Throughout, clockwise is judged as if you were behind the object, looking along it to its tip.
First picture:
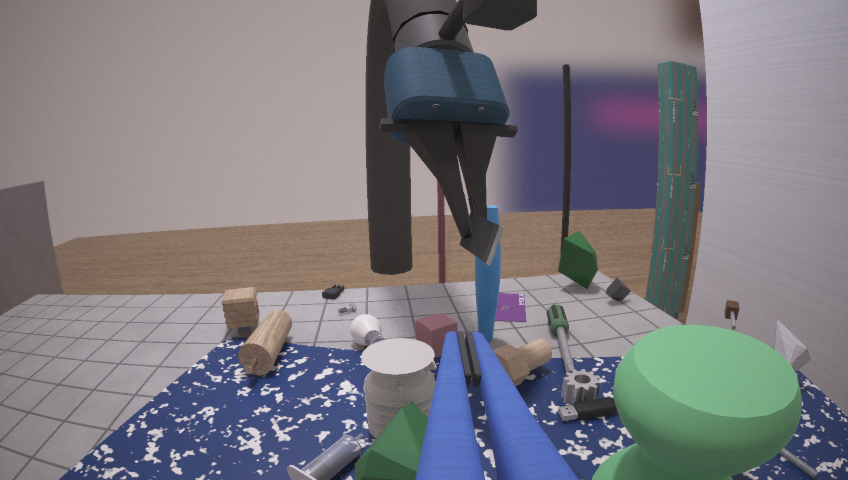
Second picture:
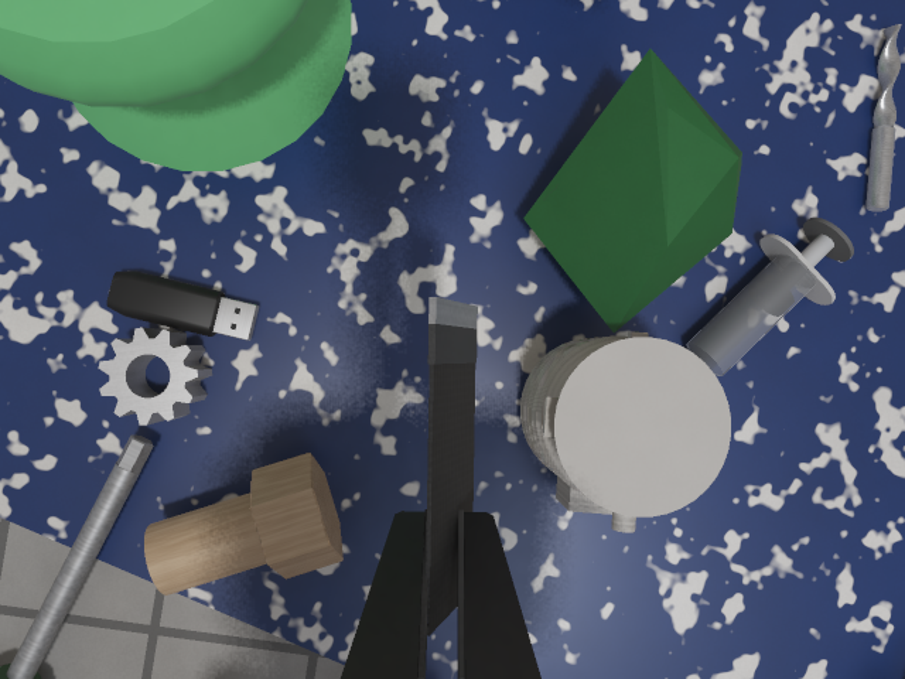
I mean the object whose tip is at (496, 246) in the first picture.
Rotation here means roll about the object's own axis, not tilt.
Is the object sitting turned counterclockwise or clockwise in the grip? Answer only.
Counterclockwise
